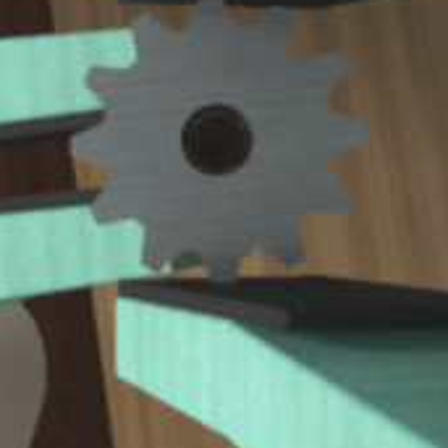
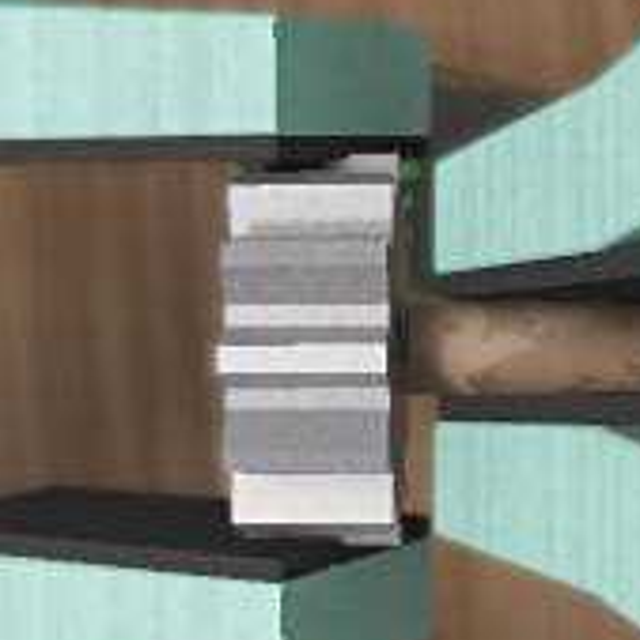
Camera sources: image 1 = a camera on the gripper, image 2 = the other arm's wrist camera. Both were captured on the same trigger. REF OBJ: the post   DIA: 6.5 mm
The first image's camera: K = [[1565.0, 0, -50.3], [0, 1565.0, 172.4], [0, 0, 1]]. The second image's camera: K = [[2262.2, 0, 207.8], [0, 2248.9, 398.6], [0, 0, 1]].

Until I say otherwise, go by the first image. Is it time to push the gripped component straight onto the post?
Yes. It's lined up and straight, so slide it straight on.
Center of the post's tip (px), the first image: (216, 142)
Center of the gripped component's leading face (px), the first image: (216, 142)
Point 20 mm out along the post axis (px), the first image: (216, 137)
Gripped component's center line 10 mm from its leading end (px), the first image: (216, 140)
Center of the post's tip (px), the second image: (404, 349)
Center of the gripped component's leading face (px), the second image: (399, 349)
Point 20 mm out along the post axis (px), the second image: (124, 350)
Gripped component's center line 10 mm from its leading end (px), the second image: (257, 350)
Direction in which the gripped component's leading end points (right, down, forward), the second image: [0.99, 0.00, -0.15]
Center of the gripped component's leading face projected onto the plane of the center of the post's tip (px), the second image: (404, 349)
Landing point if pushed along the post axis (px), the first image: (216, 142)
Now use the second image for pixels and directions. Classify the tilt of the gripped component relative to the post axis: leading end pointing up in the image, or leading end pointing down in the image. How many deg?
0 deg
